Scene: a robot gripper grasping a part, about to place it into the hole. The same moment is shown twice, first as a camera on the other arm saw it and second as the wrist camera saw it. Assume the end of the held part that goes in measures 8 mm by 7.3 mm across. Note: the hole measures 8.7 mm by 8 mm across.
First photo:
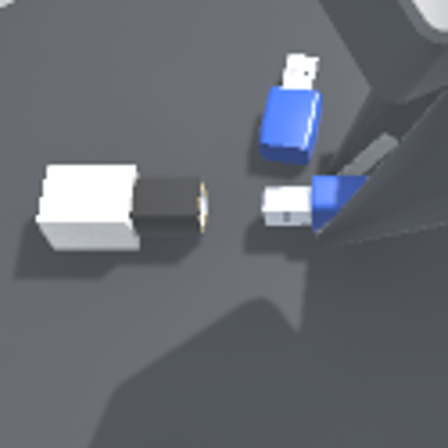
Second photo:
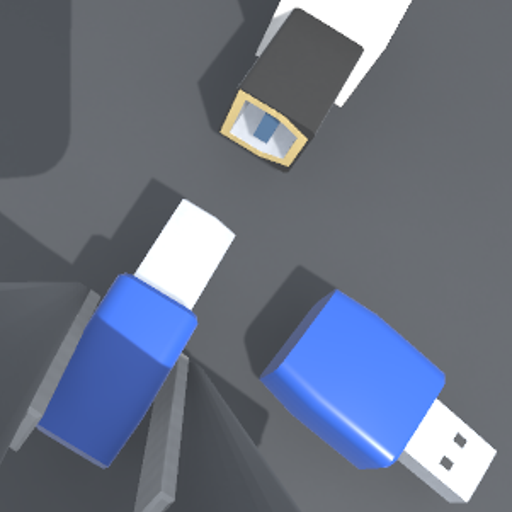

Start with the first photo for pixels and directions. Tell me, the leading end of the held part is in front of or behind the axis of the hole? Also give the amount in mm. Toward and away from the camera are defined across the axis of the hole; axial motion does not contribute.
0 mm
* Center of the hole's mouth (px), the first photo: x=202, y=206
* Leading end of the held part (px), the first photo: x=264, y=205
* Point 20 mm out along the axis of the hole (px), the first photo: x=281, y=205
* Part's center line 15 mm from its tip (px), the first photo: x=323, y=204
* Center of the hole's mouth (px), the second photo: x=263, y=132
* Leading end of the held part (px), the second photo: x=204, y=226
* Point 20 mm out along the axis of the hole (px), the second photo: x=187, y=254
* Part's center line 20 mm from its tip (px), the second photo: x=117, y=368
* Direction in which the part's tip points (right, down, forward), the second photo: [0.47, -0.82, 0.33]
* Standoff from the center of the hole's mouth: 16 mm
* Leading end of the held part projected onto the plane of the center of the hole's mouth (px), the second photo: x=263, y=132
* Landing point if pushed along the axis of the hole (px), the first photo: x=202, y=206

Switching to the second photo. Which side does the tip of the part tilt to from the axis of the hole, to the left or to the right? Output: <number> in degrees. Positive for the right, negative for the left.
-0.1

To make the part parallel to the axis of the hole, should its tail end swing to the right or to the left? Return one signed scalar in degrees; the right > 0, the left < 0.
-0.1
